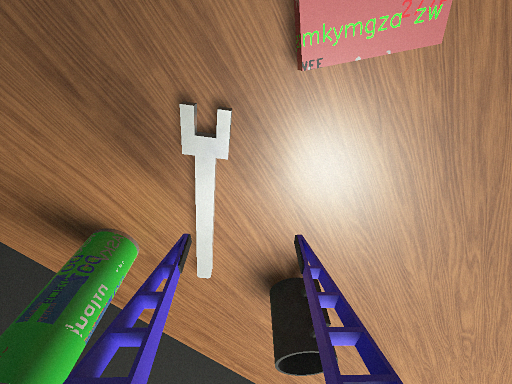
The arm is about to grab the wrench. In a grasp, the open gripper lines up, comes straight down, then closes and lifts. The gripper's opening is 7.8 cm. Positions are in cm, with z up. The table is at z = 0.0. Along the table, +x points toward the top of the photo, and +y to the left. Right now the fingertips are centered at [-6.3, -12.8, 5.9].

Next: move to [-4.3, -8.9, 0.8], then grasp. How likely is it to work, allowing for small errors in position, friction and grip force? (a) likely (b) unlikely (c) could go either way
c
